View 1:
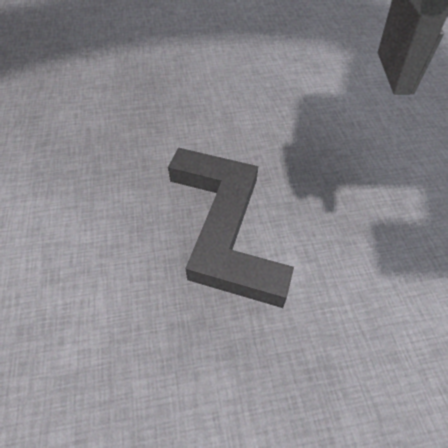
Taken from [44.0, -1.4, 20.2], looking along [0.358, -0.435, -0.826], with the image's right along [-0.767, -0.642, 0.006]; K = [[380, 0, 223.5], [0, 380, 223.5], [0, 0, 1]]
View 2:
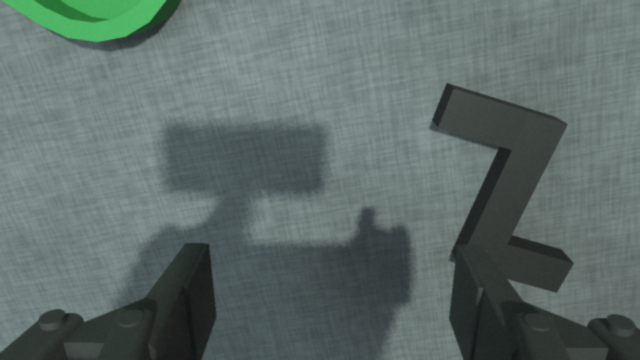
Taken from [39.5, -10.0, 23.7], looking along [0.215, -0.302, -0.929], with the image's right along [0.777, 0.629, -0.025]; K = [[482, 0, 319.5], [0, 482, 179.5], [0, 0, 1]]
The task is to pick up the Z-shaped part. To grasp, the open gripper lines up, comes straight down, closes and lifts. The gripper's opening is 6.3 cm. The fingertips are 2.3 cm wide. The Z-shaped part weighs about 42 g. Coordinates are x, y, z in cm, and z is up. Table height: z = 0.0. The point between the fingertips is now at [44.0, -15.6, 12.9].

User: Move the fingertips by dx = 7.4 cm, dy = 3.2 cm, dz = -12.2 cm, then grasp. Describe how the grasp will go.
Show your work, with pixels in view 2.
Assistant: Open fingertips: [422, 184] and [546, 184]
Their height above the table: 0.7 cm
Way in: clear.
The fingers overlap it by 0.8 cm from their tips.
Width at the pads: 2.1 cm
Once gripped, the pads press on it head-on.
Weight: about 42 g
Center of mass: [504, 193], 0.4 cm horizontally from the middle of where it's gripped
The pads can hold that.
Answer: It's held firmly, and lifts cleanly.
